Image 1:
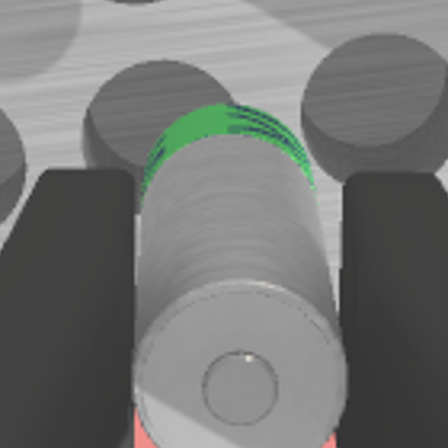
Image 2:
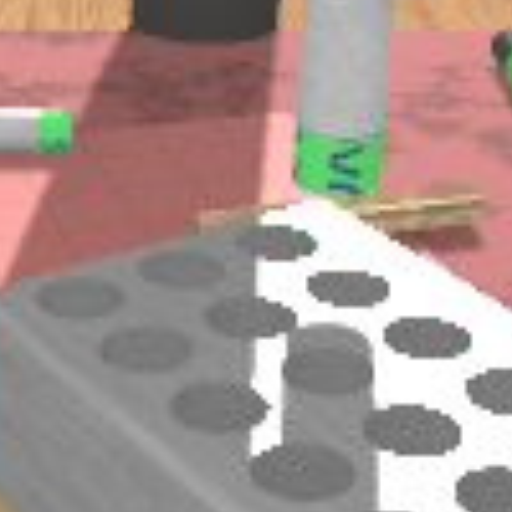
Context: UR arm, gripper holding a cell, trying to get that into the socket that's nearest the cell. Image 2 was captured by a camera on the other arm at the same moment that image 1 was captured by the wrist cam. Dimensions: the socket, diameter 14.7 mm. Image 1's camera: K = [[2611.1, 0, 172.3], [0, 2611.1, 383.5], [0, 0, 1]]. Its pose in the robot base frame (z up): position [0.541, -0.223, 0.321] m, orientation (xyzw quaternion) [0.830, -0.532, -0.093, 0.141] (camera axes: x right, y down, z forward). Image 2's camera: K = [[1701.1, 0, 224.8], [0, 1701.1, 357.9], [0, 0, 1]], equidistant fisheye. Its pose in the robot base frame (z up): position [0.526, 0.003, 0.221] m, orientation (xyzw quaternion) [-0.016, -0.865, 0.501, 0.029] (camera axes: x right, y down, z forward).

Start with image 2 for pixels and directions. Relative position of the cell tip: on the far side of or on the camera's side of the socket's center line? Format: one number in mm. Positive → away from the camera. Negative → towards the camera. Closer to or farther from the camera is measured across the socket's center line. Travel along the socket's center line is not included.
4.5
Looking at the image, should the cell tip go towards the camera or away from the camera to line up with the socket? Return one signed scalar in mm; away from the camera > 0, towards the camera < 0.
-4.5
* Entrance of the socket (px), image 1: (162, 140)
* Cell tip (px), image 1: (227, 186)
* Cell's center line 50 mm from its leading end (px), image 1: (240, 385)
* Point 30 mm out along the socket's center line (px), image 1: (159, 233)
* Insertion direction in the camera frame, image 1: [0.00, -0.33, 0.94]
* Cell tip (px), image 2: (335, 181)
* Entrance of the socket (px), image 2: (348, 287)
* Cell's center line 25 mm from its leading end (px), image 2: (345, 36)
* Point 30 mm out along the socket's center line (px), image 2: (361, 119)
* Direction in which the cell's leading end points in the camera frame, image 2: [-0.03, 0.87, 0.50]
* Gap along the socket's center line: 17.1 mm
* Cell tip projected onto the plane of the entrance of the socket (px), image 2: (329, 274)
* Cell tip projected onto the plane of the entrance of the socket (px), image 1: (224, 136)
